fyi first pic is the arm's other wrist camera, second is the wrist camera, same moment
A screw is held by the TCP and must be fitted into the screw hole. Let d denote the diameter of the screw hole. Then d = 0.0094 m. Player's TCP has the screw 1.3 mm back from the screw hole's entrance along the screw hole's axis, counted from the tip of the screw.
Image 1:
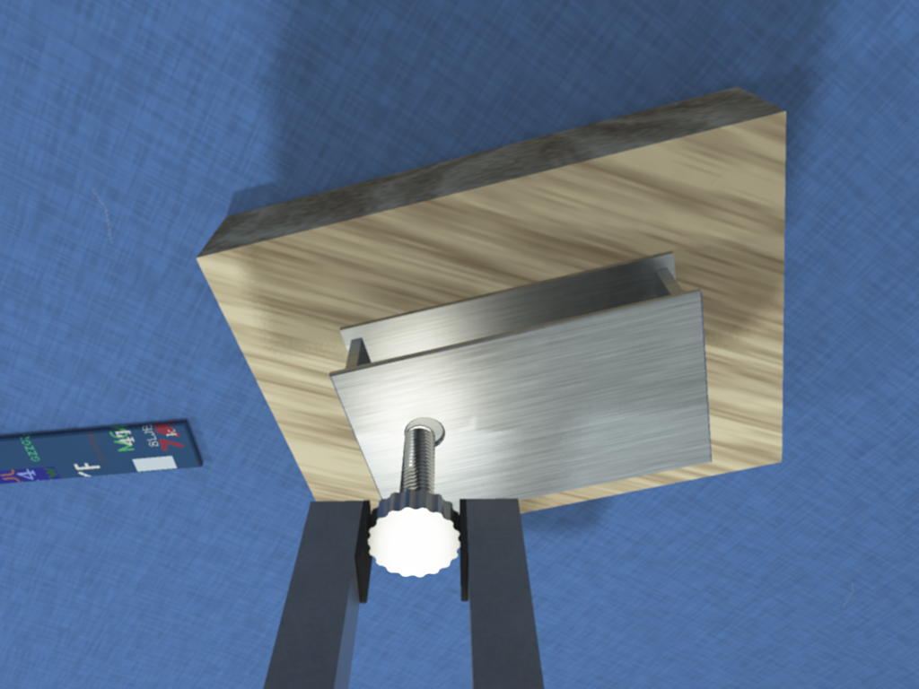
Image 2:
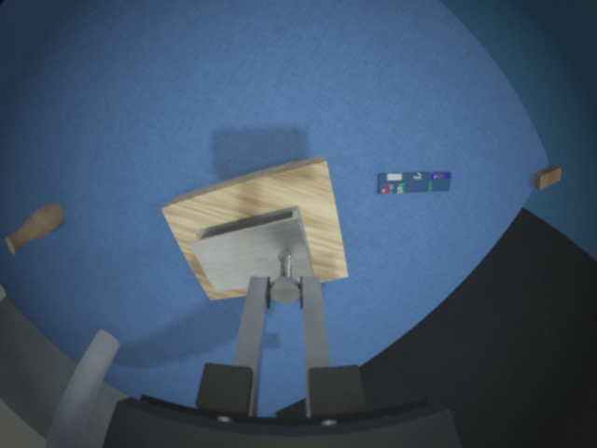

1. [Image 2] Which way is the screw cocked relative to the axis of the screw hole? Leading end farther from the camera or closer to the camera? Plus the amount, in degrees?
2° closer
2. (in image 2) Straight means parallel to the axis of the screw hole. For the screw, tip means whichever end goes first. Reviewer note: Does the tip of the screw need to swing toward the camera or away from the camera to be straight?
The tip needs to swing 2° away from the camera.
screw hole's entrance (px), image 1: [424, 433]
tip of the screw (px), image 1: [419, 436]
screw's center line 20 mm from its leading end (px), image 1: [417, 490]
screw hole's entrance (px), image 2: [285, 257]
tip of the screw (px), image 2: [286, 258]
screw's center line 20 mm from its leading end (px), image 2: [285, 276]
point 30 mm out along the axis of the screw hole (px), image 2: [283, 283]
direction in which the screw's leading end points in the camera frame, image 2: [-0.02, -0.49, 0.87]
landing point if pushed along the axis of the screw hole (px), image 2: [286, 257]
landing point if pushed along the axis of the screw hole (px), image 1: [420, 433]
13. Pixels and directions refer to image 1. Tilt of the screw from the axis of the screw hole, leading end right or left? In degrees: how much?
1° right
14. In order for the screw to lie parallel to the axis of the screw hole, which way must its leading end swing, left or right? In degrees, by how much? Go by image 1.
1° left
